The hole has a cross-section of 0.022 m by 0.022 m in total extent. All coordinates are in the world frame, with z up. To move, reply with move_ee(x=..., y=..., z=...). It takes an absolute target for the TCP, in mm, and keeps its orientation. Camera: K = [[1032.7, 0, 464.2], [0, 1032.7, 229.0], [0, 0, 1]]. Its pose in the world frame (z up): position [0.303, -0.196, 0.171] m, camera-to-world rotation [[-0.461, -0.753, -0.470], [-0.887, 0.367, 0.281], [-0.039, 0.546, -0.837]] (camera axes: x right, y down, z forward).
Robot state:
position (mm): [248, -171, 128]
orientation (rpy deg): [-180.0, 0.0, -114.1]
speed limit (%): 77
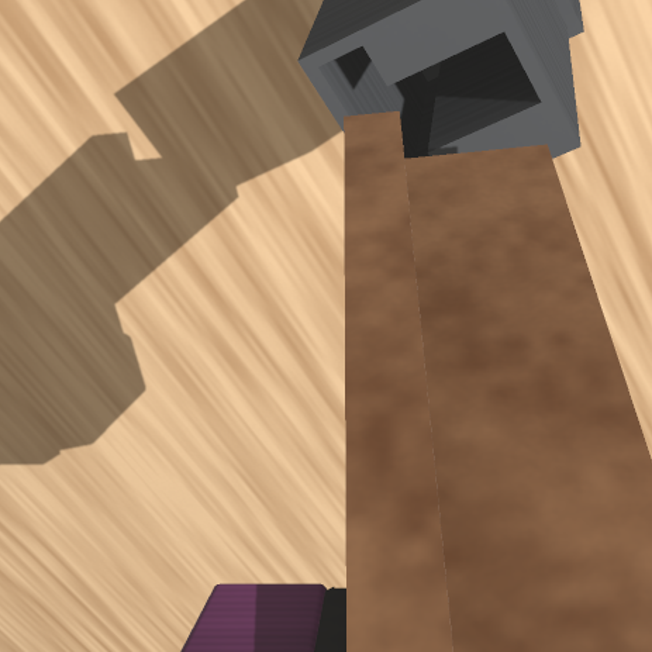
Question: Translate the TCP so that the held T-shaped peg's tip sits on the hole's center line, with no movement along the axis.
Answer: move_ee(x=252, y=-171, z=128)

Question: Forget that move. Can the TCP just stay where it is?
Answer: move_ee(x=248, y=-171, z=128)
